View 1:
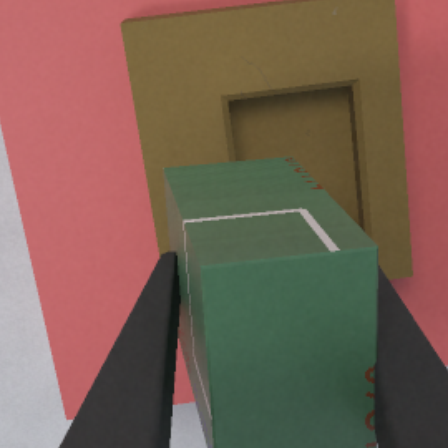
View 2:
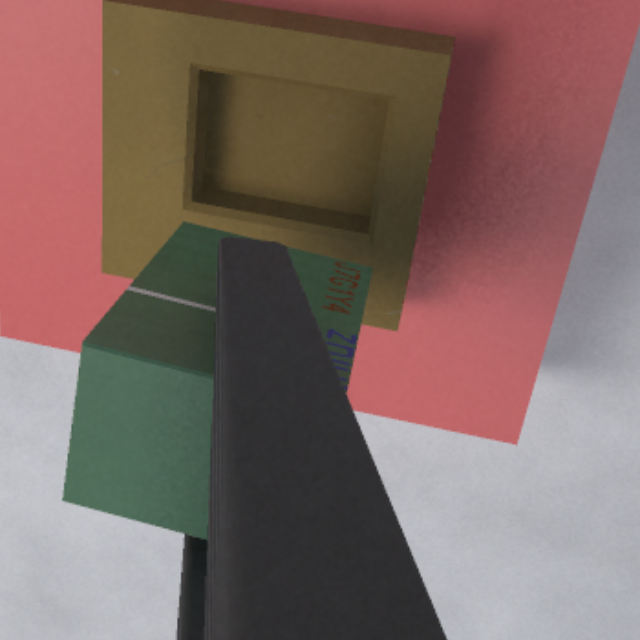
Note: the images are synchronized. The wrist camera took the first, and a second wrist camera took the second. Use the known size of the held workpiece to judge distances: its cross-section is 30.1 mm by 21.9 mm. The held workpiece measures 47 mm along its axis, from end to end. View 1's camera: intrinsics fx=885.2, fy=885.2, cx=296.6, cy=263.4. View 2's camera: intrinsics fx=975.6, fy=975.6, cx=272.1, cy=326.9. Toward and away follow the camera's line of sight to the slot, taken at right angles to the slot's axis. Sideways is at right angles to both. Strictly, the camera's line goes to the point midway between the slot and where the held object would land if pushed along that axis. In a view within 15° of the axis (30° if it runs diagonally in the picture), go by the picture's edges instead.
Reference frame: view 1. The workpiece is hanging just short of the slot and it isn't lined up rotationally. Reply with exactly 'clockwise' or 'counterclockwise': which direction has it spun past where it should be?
clockwise
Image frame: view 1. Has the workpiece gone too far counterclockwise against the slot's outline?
No
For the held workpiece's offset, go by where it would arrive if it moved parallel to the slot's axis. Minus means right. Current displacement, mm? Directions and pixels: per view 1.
15.2 mm
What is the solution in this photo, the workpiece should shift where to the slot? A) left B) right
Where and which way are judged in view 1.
B
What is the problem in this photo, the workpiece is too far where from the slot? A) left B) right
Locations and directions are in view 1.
A
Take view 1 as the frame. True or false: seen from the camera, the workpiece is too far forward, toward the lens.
False
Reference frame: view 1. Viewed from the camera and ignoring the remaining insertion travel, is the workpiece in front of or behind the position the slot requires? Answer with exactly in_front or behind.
behind
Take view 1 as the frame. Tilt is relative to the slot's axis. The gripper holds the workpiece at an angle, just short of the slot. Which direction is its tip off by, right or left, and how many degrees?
Left, 7 degrees
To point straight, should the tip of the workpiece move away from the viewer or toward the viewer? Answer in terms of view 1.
away
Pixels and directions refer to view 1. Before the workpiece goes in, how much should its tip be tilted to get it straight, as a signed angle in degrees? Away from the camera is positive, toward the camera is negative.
+3°
